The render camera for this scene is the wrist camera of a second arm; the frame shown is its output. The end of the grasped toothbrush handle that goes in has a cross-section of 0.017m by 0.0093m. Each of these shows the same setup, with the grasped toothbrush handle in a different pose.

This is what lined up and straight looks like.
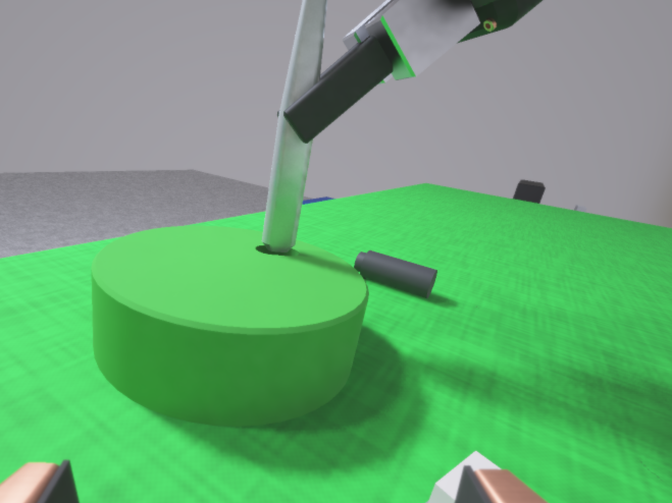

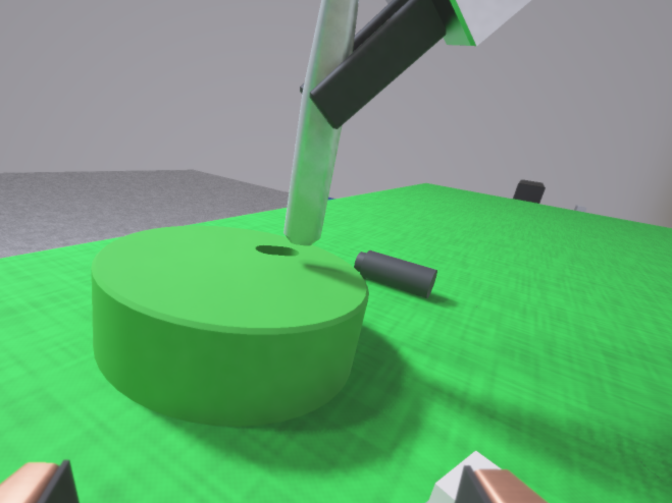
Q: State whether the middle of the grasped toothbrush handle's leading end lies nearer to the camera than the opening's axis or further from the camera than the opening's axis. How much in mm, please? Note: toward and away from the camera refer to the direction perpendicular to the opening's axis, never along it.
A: nearer, 12 mm

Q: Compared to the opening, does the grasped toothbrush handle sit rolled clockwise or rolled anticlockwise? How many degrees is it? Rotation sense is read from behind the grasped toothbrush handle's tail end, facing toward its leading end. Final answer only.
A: clockwise, 13°

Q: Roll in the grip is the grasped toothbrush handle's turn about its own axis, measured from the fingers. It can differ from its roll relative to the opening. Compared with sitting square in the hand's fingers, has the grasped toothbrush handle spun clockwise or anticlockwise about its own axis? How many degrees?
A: clockwise, 13°
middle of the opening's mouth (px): (277, 250)
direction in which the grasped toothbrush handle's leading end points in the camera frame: [-0.10, 0.86, 0.50]

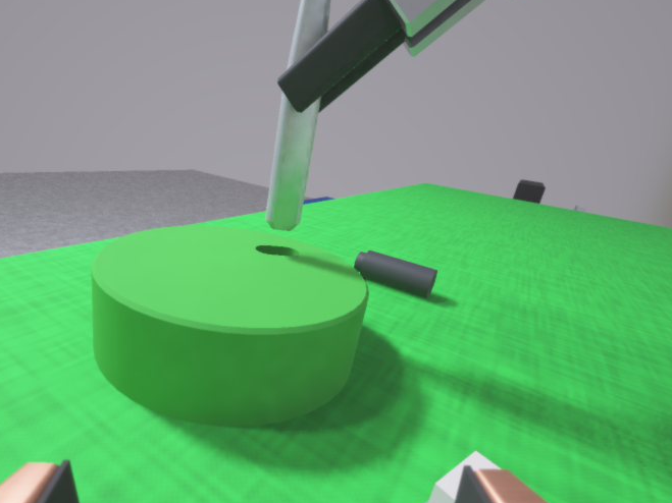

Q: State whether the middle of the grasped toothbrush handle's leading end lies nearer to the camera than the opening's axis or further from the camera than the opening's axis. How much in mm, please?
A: nearer, 3 mm

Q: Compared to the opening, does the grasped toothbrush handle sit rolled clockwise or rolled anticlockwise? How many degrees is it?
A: 0°

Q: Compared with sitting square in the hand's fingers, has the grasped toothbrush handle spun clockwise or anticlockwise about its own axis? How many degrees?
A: anticlockwise, 31°
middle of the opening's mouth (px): (277, 250)
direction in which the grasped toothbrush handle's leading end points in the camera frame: [-0.13, 0.94, 0.33]

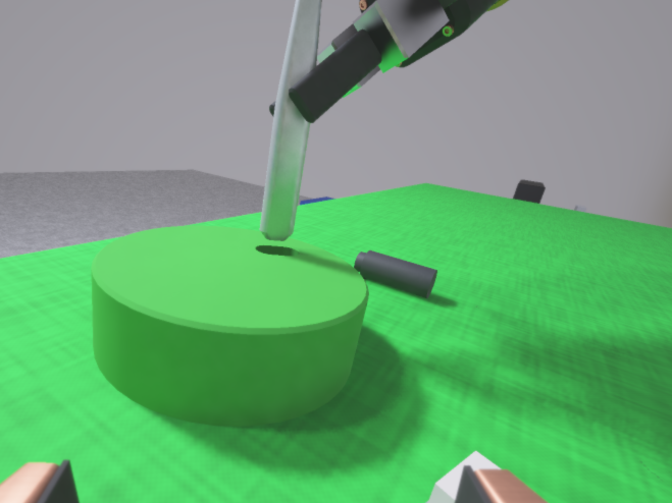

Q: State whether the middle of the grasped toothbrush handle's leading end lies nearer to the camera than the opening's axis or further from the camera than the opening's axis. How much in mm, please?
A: further, 2 mm

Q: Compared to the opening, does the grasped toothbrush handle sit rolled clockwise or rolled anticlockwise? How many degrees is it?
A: 0°

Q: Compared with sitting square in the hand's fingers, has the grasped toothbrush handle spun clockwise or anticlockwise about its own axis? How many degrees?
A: clockwise, 13°
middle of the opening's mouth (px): (277, 250)
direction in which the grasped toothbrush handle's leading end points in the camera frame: [-0.13, 0.94, 0.33]

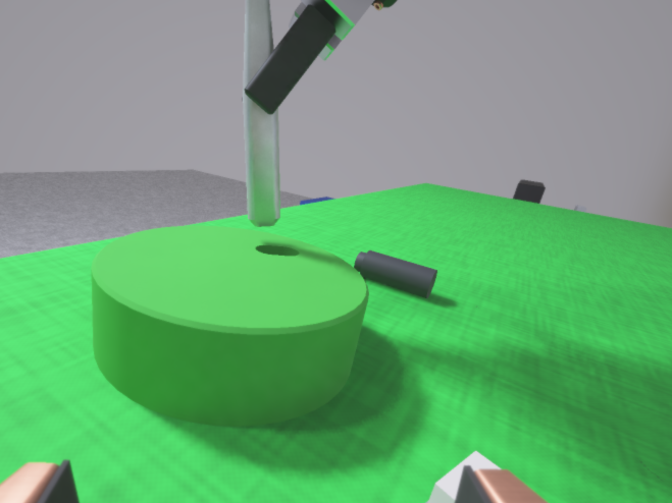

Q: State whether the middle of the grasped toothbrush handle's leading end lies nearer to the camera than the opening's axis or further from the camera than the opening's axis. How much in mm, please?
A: further, 11 mm

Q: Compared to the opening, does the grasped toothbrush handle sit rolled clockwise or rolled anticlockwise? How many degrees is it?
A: clockwise, 1°

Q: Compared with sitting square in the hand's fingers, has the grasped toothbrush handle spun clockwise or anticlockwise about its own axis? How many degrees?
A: 0°
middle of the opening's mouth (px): (277, 250)
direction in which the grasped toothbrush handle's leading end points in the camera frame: [0.03, 0.96, 0.27]

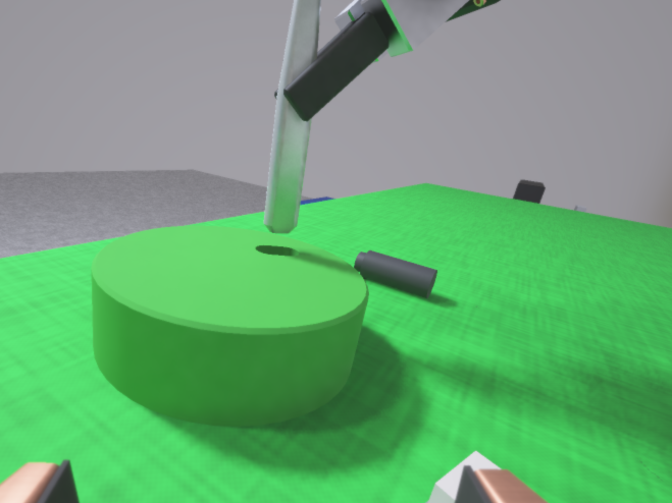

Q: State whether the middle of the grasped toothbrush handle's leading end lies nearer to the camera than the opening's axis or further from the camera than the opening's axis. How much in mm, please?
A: further, 2 mm

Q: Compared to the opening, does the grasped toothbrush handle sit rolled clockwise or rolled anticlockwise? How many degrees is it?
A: anticlockwise, 4°

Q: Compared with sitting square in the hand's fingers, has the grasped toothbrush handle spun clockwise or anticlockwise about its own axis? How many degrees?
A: 0°
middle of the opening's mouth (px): (277, 250)
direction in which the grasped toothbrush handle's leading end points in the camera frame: [-0.10, 0.94, 0.32]

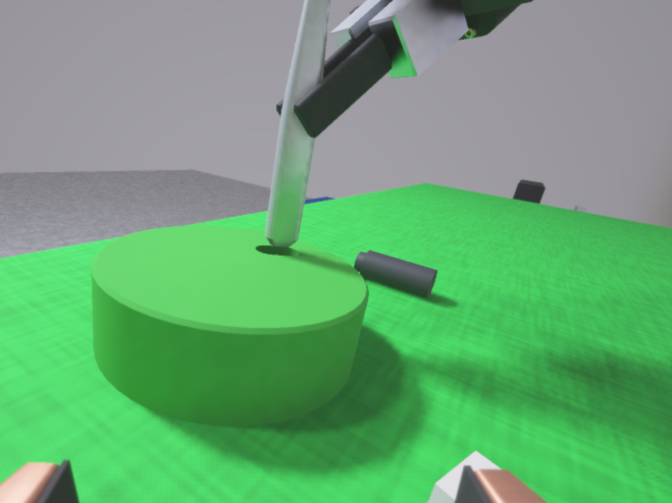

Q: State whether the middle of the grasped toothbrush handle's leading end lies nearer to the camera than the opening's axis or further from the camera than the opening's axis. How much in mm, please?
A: 0 mm

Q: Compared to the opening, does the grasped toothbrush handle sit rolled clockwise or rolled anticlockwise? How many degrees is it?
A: 0°

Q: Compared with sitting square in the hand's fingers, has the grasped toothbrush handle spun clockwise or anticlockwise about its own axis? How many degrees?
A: clockwise, 15°
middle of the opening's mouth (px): (277, 250)
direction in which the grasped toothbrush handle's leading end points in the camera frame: [-0.13, 0.93, 0.33]
